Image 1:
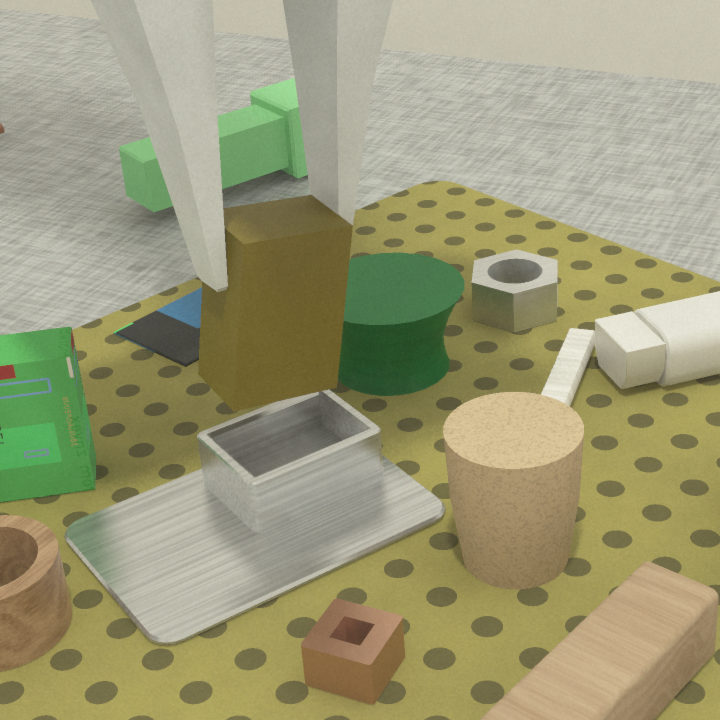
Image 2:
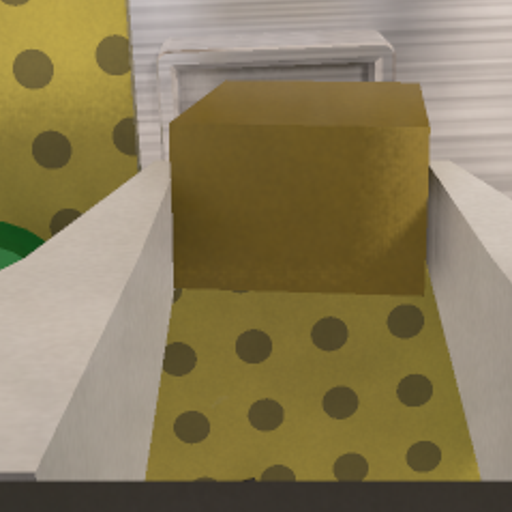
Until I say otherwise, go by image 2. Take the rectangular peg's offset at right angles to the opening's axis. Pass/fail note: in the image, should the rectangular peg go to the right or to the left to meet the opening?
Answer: To the left
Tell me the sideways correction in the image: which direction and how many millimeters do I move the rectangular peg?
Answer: Left, 5.4 mm
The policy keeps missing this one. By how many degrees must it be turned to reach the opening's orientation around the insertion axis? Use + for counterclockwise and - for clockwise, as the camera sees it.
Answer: 2°
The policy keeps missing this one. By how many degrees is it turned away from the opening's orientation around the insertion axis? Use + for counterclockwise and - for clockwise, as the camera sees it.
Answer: -2°
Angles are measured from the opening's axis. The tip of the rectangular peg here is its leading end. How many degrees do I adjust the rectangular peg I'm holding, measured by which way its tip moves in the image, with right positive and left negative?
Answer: -8°
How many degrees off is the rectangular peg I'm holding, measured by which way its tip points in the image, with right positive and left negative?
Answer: 8°
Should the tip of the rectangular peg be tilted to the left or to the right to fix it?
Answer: The tip should be tilted to the left.
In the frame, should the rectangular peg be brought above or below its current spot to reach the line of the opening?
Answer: Below
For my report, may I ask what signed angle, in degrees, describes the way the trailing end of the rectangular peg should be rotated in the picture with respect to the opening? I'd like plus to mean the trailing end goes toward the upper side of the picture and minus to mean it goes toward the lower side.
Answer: -4°
